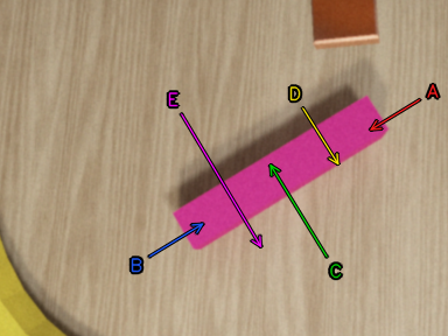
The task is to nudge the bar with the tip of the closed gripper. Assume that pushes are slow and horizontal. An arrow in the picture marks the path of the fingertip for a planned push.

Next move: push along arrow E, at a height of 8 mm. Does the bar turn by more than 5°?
Yes
